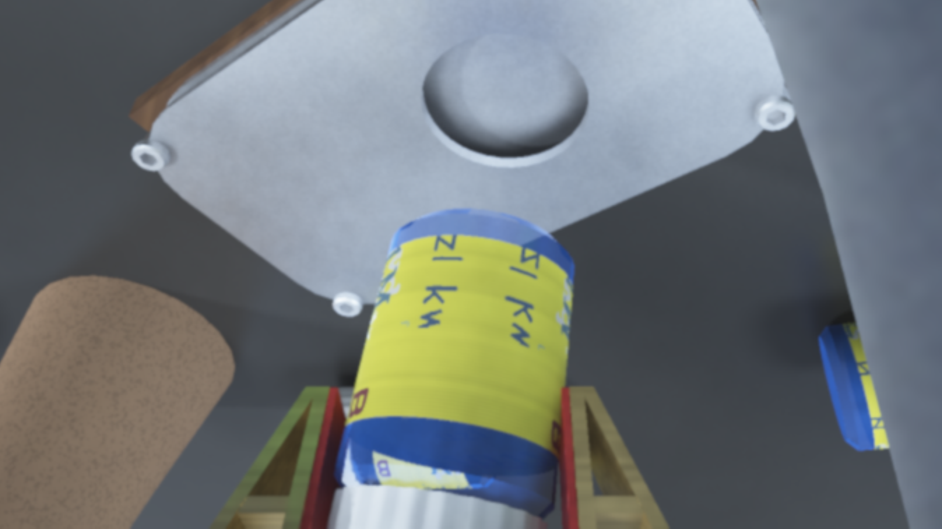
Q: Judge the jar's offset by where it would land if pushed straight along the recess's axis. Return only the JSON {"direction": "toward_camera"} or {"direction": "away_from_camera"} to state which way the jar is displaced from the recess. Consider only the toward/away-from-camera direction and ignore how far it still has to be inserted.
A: {"direction": "away_from_camera"}
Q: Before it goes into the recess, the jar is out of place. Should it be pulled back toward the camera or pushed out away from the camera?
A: Pulled back
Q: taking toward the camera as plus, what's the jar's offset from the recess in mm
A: -1.4 mm
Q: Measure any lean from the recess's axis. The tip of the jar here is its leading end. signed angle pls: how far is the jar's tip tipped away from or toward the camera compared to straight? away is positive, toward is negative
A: -14°
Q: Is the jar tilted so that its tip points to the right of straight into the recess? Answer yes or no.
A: yes
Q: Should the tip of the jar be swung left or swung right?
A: It should be swung left.
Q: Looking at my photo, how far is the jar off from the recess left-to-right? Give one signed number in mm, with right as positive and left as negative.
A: -1.0 mm
